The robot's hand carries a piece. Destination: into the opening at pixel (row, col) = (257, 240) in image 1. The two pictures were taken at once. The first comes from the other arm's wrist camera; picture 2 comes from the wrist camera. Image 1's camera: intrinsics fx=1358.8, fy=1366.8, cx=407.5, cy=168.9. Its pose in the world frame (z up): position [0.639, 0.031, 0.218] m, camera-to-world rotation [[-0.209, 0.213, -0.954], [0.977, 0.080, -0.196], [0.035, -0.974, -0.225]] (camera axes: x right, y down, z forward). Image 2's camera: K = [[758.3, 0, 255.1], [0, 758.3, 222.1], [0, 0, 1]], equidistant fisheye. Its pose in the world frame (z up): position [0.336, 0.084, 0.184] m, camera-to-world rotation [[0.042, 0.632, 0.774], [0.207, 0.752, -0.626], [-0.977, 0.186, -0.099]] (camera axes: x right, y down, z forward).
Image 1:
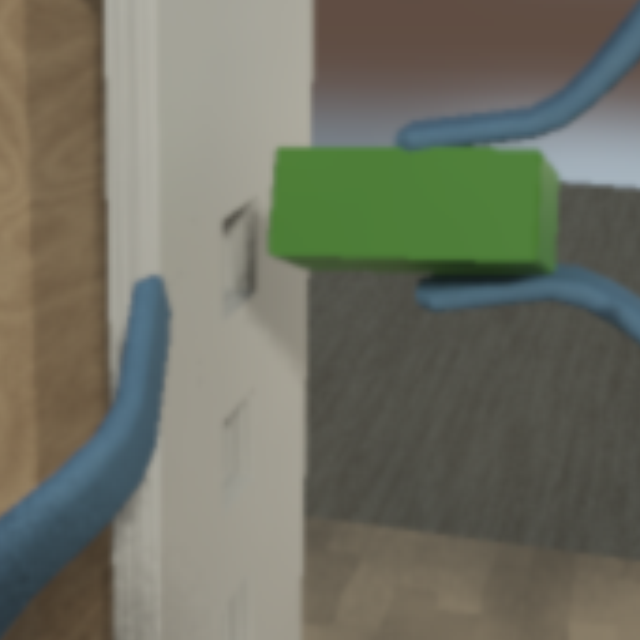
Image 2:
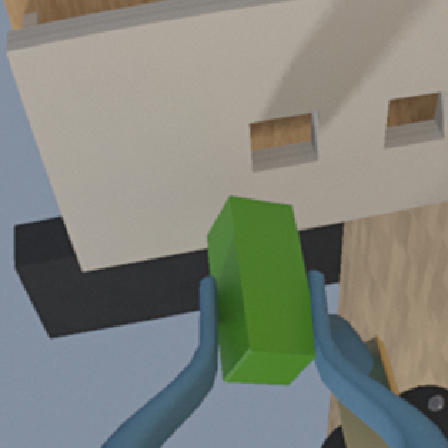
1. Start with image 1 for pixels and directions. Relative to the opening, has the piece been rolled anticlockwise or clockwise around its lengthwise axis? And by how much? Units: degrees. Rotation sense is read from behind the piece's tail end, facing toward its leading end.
24° clockwise

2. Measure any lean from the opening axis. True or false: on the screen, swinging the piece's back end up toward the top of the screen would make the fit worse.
True

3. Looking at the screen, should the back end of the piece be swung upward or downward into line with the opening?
downward

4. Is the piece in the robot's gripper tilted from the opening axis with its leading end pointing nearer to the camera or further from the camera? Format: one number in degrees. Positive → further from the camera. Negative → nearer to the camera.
+5

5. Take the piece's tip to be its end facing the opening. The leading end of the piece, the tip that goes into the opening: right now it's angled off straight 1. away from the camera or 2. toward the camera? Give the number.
1

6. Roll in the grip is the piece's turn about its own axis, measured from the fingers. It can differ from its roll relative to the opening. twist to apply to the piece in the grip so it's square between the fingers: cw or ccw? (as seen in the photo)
ccw

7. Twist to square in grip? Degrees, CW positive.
-24°

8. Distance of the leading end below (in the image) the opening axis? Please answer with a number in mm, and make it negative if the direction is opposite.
-7.4

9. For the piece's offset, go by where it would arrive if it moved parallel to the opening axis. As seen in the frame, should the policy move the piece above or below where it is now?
Below

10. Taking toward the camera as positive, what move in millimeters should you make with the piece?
-13.3 mm

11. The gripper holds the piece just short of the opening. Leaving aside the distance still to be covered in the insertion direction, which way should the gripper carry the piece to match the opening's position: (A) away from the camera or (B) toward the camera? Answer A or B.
A
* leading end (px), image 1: (288, 210)
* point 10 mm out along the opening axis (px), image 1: (304, 263)
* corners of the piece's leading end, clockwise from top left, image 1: (275, 151), (308, 171), (301, 265), (266, 251)
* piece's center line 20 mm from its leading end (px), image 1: (427, 212)
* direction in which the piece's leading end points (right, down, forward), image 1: [-0.96, -0.01, 0.27]
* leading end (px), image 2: (248, 218)
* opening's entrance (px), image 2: (285, 142)
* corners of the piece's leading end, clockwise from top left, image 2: (230, 195), (289, 204), (265, 240), (209, 232)
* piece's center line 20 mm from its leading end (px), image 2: (260, 297)
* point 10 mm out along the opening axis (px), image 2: (296, 175)
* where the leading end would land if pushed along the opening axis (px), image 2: (239, 184)
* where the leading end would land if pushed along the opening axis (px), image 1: (216, 203)

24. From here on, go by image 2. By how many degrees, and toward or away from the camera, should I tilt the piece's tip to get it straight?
3 degrees, away from the camera.

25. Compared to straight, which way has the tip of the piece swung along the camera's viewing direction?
Toward the camera
